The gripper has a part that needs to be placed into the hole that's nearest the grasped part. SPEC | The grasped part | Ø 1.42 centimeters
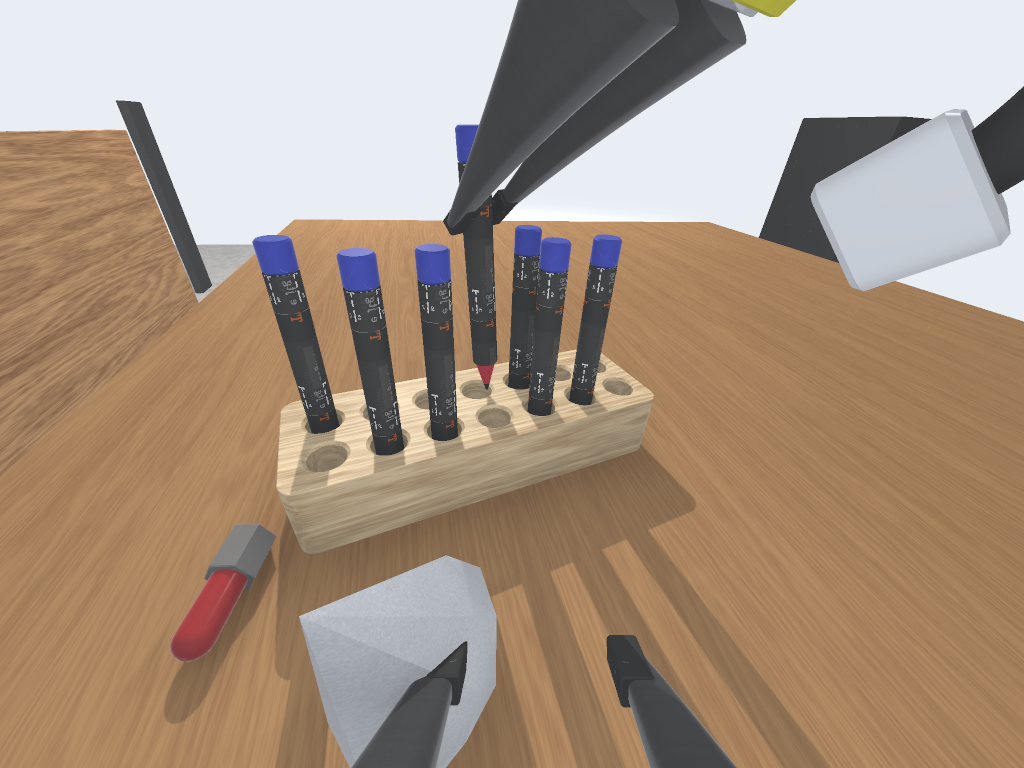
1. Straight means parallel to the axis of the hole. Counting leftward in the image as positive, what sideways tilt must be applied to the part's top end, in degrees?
-3°
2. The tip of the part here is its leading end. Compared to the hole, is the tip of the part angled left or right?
Right.
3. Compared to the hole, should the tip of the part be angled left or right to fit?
Left.
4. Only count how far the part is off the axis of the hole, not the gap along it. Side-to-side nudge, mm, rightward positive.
-6.1 mm
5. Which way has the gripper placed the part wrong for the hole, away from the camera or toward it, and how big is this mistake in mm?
Toward the camera, 3.5 mm.
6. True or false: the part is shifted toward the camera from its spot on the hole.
True
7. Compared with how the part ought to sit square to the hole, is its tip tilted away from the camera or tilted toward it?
Away from the camera
